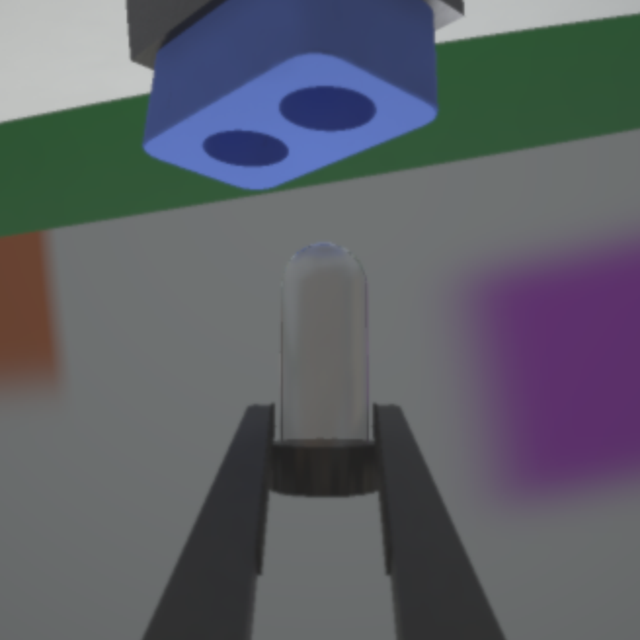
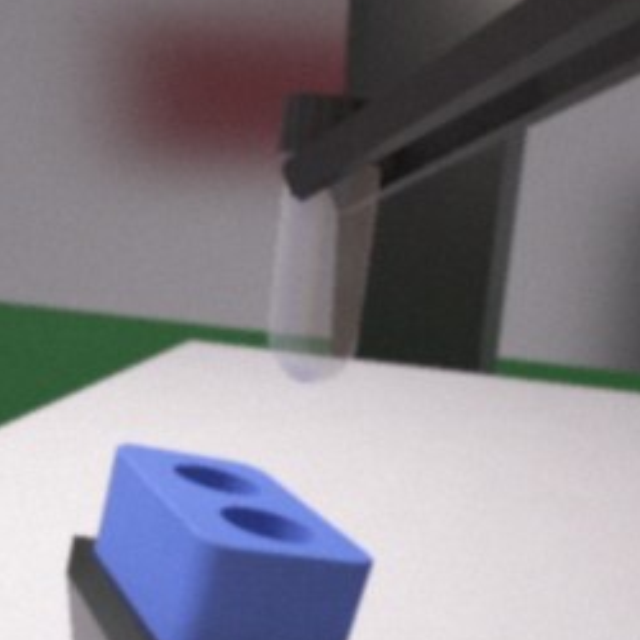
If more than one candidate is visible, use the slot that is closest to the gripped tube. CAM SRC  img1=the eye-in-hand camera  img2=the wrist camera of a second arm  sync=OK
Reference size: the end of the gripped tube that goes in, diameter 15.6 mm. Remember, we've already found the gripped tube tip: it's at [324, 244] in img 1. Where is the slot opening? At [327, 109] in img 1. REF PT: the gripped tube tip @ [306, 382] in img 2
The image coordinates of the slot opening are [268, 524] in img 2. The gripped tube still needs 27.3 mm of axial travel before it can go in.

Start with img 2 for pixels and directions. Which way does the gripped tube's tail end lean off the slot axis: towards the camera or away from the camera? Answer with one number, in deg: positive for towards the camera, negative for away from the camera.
-1

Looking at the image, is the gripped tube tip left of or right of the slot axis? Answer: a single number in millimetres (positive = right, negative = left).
0

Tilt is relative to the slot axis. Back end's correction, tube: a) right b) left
a

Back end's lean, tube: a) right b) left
b

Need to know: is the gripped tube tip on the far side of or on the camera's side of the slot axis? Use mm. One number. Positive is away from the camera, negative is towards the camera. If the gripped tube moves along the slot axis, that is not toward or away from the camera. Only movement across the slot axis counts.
0
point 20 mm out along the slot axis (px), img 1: [324, 206]
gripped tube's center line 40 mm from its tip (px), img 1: [324, 465]
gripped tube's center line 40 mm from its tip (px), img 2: [338, 134]
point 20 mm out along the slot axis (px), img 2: [296, 421]
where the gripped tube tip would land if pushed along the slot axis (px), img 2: [266, 524]
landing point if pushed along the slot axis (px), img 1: [329, 110]

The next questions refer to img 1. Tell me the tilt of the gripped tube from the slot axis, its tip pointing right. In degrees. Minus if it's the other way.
-2
